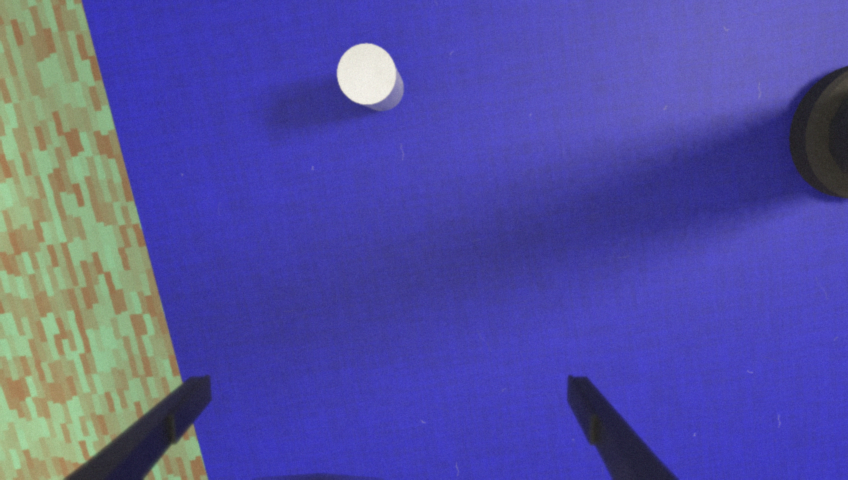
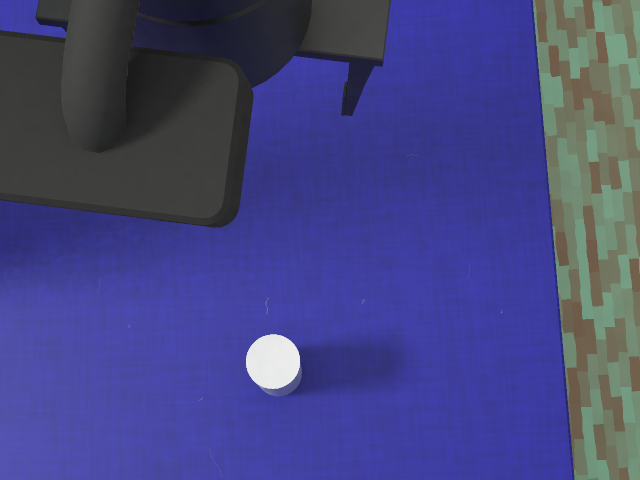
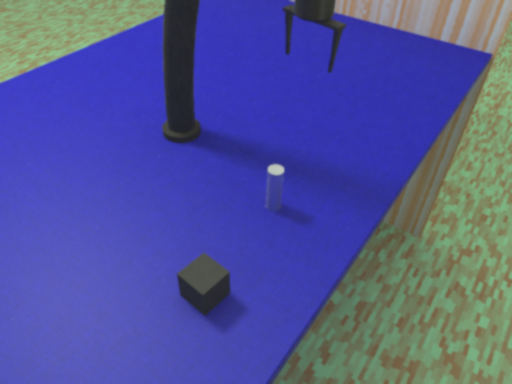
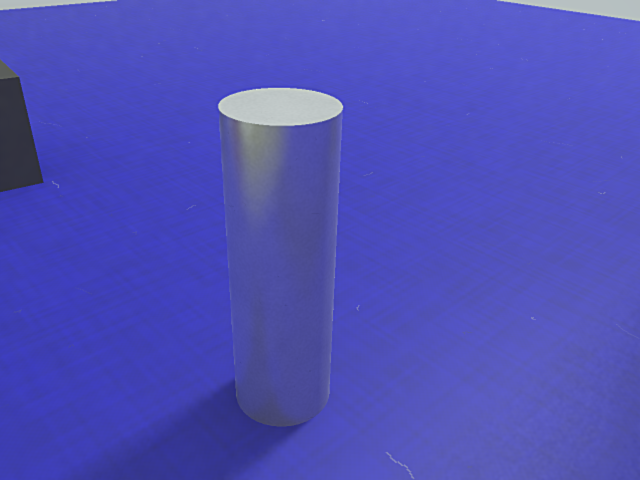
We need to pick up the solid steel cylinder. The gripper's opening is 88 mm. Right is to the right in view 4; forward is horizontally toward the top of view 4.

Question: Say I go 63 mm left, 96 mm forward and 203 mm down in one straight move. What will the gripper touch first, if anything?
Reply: Nothing
